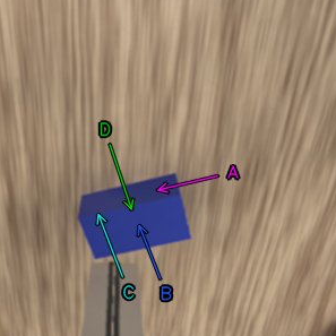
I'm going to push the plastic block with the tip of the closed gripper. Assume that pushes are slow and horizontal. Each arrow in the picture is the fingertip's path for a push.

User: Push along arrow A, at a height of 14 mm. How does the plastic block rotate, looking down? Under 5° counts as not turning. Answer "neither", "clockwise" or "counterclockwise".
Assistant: counterclockwise
